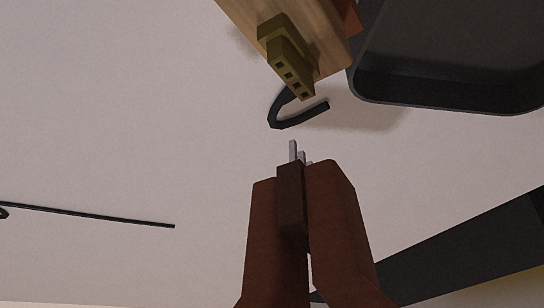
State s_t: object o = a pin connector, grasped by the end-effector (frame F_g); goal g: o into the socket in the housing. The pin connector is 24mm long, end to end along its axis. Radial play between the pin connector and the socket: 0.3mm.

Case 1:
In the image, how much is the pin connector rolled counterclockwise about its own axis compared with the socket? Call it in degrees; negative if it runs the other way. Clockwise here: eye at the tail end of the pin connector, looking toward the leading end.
-3
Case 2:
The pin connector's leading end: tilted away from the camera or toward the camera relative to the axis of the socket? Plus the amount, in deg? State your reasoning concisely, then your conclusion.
If it were straight, the pin connector would be seen about 57° from end-on
It's seen about 52° from end-on
Its tail end leans 57 - 52 = 5° toward the camera, so its leading end points away from the camera
So: Away, 5°
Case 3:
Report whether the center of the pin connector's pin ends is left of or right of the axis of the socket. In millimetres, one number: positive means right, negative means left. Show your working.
Leading end at (305, 157), socket at (292, 81)
Gap along the axis ≈ 27.9 mm
Pushed straight in, it lands at (296, 81)
Its miss has a component of 3.8 px right
Scale that way ≈ 3.28 px/mm
Offset = 3.8 / 3.28 = 1.2 mm
So: 1.2
